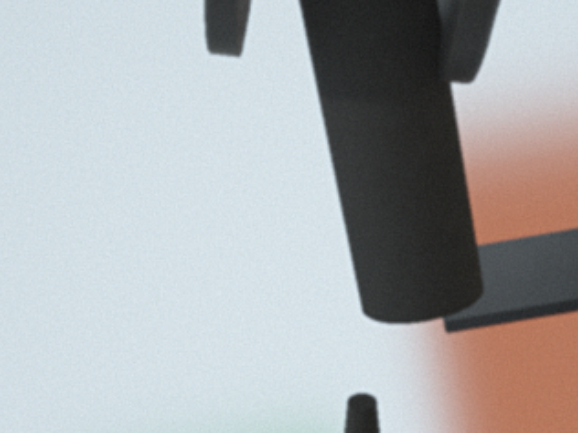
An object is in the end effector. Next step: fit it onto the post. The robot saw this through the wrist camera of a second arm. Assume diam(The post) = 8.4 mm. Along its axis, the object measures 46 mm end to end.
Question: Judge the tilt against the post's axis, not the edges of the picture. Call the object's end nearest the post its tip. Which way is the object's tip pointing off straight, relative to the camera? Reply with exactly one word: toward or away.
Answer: toward
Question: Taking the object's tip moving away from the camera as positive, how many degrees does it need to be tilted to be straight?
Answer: 10°
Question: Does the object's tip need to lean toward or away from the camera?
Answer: It needs to lean away from the camera.
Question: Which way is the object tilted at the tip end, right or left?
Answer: Right
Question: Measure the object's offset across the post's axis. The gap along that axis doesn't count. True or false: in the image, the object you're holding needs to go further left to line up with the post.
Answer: True
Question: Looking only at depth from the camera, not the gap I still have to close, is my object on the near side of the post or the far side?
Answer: It's on the far side.
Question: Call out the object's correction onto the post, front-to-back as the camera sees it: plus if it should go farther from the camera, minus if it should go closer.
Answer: -11.2 mm
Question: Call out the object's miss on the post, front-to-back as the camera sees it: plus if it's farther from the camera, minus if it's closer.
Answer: +11.2 mm
